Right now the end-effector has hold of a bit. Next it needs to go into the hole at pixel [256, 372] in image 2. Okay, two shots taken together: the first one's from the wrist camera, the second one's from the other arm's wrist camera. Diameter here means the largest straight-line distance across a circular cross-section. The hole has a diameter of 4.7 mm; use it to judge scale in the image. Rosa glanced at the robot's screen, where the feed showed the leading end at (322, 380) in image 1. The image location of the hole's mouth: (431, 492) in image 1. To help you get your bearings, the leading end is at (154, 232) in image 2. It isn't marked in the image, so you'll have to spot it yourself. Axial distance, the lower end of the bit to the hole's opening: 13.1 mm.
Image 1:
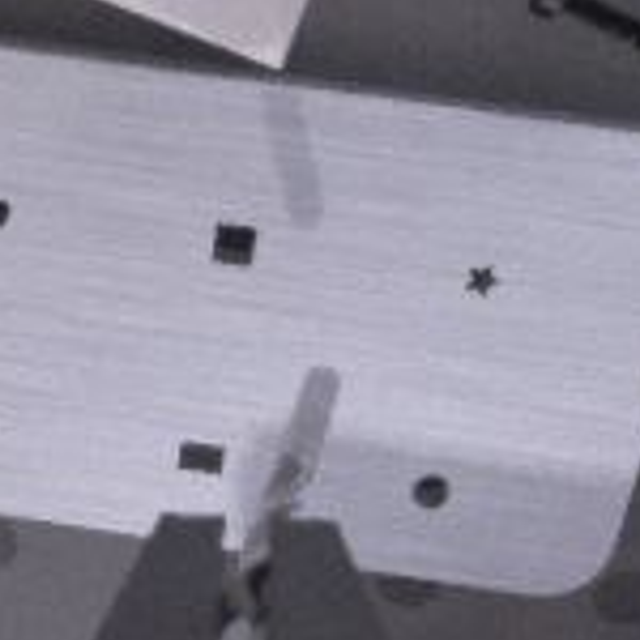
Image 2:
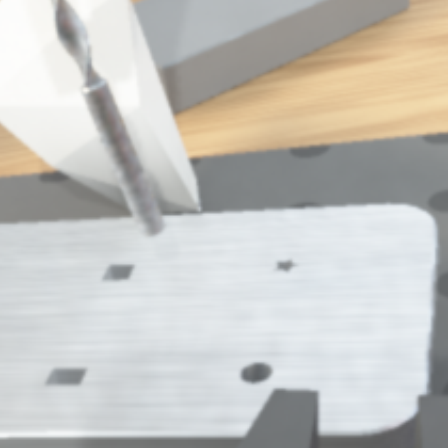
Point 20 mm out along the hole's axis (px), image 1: (445, 575)
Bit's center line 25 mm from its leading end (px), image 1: (289, 477)
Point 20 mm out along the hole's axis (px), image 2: (232, 252)
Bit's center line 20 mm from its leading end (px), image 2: (104, 111)
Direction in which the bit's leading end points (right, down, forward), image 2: [0.28, 0.77, 0.57]
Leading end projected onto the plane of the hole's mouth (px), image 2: (172, 303)
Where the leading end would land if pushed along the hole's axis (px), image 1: (321, 337)
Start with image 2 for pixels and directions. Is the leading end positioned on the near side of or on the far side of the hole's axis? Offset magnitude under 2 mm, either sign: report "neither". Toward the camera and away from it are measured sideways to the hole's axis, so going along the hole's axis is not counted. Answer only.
Far side
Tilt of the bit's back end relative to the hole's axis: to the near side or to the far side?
Far side
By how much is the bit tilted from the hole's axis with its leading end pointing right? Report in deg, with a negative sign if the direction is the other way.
8
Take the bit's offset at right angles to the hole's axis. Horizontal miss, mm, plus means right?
-10.0 mm
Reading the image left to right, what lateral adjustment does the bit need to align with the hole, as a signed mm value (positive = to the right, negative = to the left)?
+10.0 mm
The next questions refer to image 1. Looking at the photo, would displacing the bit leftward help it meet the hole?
No
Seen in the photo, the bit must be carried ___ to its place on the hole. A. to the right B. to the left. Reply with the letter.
A
